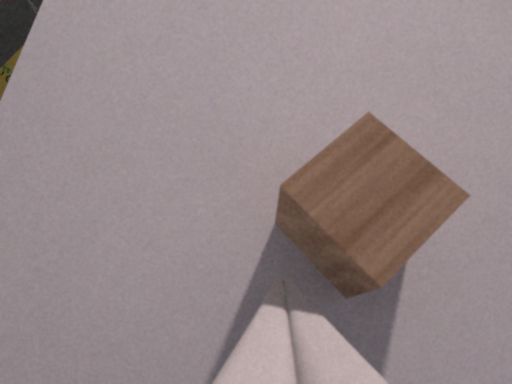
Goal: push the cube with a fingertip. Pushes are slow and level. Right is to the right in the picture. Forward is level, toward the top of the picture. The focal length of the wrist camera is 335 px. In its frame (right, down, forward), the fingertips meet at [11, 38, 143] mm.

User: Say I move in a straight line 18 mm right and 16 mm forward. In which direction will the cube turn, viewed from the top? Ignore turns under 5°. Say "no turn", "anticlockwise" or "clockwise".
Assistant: no turn

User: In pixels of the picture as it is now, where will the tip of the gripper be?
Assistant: [323, 242]
